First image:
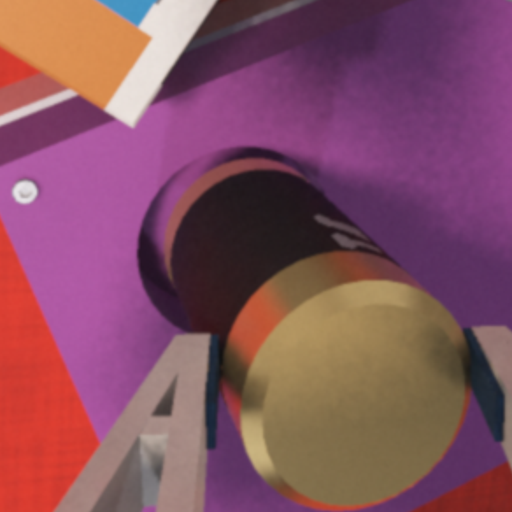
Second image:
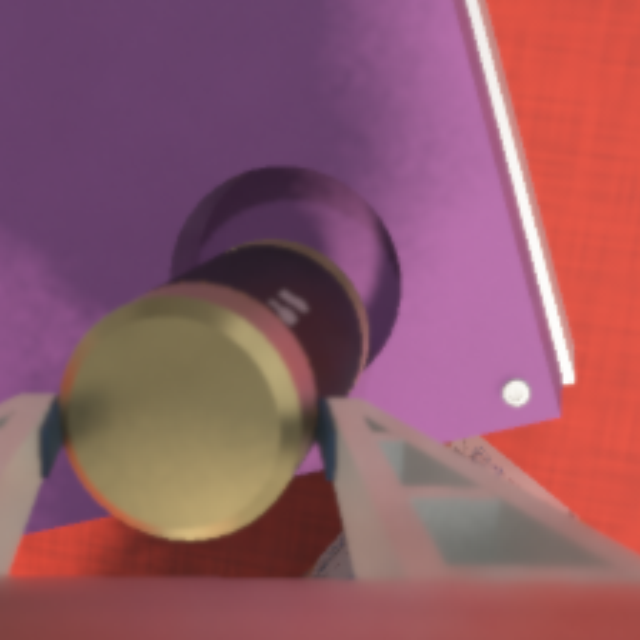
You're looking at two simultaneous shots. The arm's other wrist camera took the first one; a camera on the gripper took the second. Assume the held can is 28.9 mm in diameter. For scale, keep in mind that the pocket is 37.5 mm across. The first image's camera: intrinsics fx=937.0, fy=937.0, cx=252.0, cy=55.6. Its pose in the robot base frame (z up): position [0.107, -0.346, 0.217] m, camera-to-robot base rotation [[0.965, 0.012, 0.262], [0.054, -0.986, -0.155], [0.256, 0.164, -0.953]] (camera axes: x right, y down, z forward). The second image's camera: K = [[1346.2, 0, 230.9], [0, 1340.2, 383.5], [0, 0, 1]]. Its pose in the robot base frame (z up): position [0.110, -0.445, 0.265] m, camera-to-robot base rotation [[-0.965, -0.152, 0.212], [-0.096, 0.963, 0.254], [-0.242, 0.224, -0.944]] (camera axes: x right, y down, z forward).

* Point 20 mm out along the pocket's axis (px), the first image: [268, 289]
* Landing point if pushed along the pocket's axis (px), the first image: [231, 217]
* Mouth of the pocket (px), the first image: [238, 245]
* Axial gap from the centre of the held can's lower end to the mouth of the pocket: 10.4 mm
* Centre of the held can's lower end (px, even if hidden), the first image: [245, 236]

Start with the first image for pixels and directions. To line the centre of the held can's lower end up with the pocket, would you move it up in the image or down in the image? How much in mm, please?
Down, 5.6 mm

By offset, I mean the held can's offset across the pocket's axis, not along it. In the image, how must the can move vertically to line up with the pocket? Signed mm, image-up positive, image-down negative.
-5.6 mm
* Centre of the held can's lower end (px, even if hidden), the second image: [276, 331]
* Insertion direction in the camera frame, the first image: [-0.26, -0.16, 0.95]

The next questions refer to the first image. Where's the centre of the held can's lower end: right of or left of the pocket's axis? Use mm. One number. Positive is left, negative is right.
1.4

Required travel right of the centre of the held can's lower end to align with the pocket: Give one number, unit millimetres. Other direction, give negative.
1.4

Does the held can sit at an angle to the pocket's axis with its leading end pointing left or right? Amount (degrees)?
0°
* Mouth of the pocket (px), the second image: [283, 284]
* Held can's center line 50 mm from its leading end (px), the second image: [186, 411]
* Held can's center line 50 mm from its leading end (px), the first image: [348, 380]
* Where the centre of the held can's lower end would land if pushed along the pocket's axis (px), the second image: [290, 319]
